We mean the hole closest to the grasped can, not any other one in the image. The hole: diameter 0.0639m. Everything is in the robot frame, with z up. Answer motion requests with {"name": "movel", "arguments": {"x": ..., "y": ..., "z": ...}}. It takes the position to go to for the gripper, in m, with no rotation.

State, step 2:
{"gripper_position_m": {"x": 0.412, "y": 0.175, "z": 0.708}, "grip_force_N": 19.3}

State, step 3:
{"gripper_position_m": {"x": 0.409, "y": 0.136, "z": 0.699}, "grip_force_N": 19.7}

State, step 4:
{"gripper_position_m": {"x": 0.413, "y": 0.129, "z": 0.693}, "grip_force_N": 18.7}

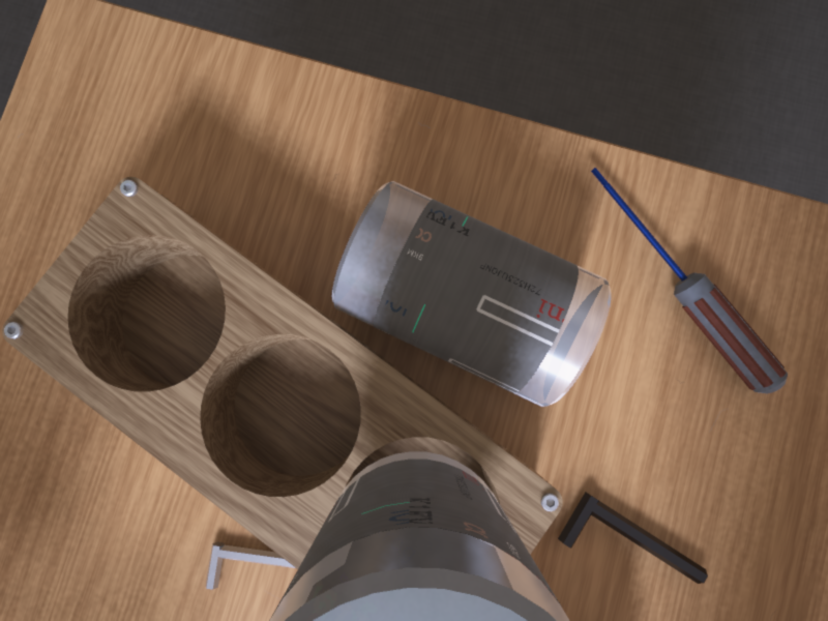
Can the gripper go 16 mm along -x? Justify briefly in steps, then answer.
Now at {"x": 0.413, "y": 0.129, "z": 0.693}
Move by {"x": -0.016, "y": 0.000, "z": 0.000}
x: 0.413 - 0.016 = 0.397
y: 0.129 + 0.000 = 0.129
z: 0.693 + 0.000 = 0.693
=> {"name": "movel", "arguments": {"x": 0.397, "y": 0.129, "z": 0.693}}
